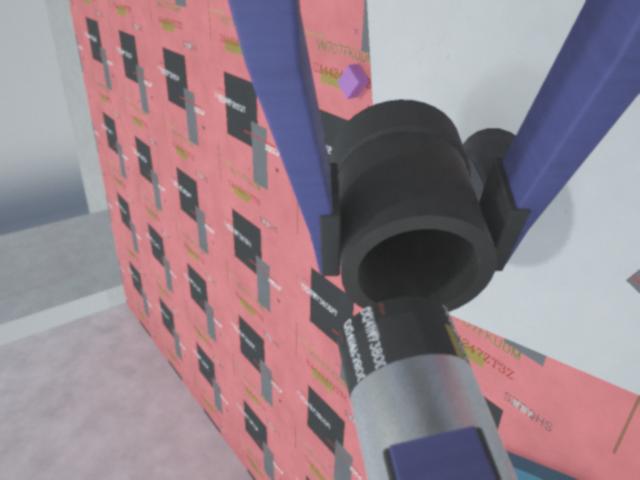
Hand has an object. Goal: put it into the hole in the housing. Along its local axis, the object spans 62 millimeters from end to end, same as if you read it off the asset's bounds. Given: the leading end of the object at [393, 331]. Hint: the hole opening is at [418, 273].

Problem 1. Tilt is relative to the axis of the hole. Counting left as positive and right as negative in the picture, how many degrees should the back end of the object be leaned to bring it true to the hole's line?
8°

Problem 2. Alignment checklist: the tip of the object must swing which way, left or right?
right

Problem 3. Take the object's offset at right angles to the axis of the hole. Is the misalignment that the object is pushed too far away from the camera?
Yes

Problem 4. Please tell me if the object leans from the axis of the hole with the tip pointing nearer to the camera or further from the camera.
Nearer

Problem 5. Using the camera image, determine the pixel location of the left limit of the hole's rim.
[358, 282]

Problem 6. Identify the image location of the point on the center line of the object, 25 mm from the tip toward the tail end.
[419, 413]

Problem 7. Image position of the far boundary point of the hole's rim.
[423, 309]

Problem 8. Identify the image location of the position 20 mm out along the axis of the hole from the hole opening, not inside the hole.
[429, 329]

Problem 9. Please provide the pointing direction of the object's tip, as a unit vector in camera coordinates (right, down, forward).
[-0.17, -0.71, 0.68]

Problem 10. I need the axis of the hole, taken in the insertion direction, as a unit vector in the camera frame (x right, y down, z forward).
[-0.02, -0.70, 0.71]

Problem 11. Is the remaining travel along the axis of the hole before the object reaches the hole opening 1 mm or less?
No

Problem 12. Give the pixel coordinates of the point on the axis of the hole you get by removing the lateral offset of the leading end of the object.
[425, 309]

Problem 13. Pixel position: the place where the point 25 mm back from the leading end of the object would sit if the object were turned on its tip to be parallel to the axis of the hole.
[404, 413]

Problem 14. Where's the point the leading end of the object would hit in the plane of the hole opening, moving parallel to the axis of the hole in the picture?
[388, 295]

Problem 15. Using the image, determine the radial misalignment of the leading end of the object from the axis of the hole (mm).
13 mm
